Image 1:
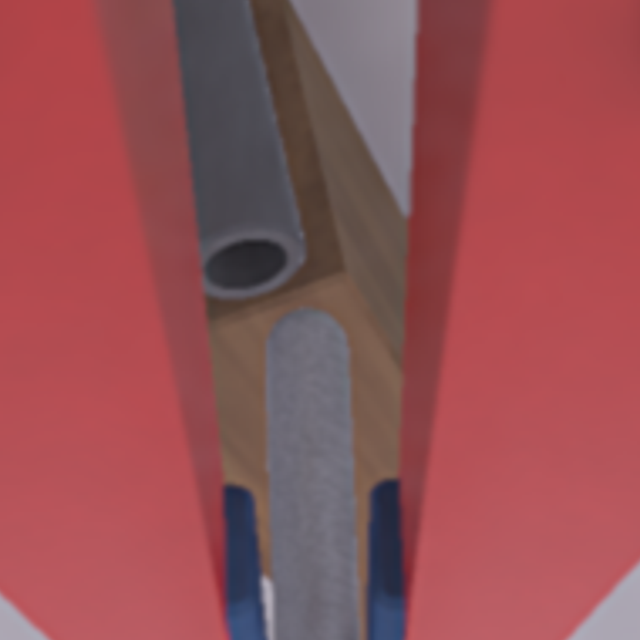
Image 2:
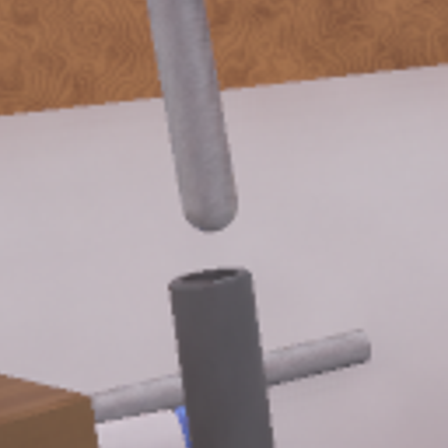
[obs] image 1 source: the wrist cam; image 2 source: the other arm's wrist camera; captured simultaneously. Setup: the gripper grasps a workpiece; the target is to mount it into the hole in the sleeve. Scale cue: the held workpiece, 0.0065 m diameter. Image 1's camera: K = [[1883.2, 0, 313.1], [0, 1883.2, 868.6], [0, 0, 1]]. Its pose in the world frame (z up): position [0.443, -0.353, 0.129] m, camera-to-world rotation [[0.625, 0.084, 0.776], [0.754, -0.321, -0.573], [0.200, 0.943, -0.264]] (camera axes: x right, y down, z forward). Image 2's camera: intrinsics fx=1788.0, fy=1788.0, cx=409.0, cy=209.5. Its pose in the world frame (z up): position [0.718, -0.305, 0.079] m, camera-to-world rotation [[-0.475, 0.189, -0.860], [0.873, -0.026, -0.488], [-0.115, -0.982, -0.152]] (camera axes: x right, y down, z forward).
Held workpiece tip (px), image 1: (305, 315)
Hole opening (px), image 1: (246, 264)
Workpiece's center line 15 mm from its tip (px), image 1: (311, 488)
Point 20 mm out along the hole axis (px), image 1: (296, 488)
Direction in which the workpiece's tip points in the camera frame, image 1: [-0.03, -0.96, 0.28]
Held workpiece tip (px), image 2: (214, 231)
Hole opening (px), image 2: (209, 276)
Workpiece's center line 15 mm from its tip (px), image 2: (192, 102)
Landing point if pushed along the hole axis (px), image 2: (221, 279)
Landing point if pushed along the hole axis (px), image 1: (291, 254)

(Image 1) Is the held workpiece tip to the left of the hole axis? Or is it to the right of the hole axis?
Right

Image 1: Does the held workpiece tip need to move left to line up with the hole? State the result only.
Yes
